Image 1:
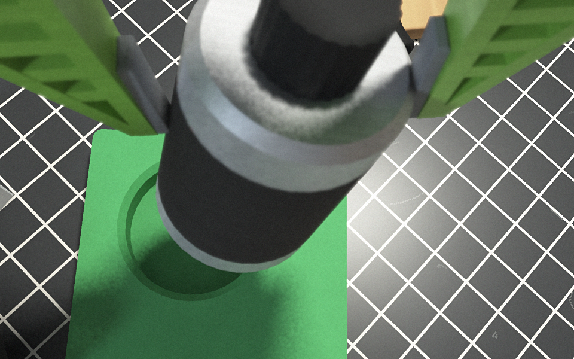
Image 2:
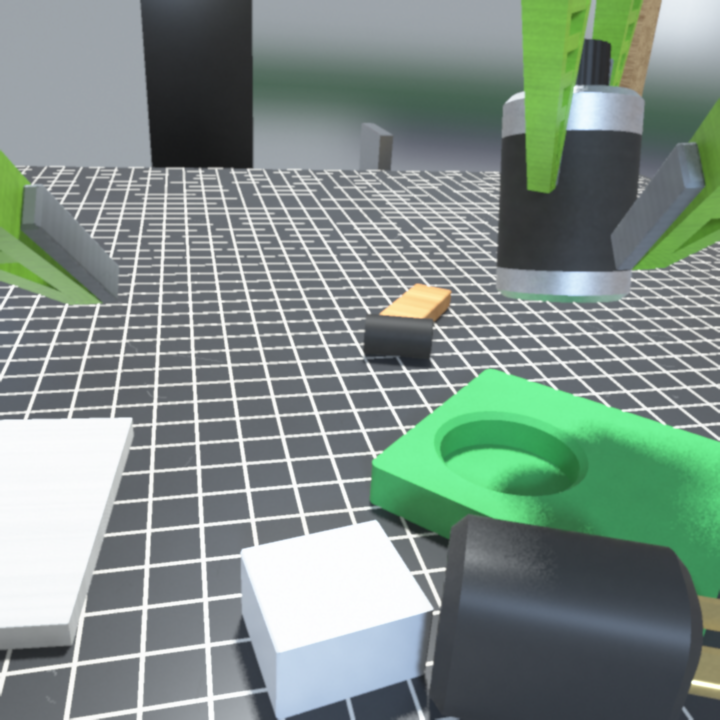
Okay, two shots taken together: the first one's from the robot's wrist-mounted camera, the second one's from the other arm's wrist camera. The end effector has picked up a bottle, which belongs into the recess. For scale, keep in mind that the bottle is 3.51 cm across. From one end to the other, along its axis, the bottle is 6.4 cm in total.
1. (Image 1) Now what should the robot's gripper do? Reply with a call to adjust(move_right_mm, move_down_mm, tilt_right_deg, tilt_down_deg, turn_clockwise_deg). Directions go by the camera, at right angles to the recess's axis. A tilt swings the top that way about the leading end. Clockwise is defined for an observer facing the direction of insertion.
adjust(-12.3, -2.9, -11, 10, 0)
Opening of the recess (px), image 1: (193, 224)
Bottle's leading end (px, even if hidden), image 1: (236, 197)
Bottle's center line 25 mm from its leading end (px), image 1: (264, 141)
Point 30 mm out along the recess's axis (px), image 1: (185, 199)
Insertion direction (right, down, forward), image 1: [-0.08, 0.27, 0.96]
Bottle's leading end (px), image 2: (560, 296)
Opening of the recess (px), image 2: (510, 449)
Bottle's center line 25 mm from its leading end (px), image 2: (566, 202)
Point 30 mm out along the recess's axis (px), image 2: (526, 355)
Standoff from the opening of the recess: 44.2 mm
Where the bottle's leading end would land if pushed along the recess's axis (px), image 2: (534, 434)
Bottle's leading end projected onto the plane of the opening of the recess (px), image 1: (236, 234)
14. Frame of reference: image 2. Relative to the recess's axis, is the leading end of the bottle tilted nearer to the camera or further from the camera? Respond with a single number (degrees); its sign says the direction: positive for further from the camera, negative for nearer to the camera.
-14
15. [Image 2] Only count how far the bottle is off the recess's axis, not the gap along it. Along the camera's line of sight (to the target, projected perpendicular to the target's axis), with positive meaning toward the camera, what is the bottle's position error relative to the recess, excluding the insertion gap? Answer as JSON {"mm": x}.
{"mm": -11.0}
